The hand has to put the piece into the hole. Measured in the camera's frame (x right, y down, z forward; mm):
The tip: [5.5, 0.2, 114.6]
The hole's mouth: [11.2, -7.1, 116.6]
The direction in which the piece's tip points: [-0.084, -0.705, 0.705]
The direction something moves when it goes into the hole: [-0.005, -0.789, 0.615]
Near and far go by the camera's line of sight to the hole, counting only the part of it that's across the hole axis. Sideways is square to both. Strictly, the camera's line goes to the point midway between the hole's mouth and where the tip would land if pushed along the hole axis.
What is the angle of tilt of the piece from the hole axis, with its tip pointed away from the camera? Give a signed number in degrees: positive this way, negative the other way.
7
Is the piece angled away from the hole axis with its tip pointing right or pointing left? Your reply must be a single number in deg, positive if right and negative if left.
-5
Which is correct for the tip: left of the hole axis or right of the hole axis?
Left
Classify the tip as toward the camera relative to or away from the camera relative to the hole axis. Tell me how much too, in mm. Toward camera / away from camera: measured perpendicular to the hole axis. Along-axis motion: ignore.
Away, 2 mm
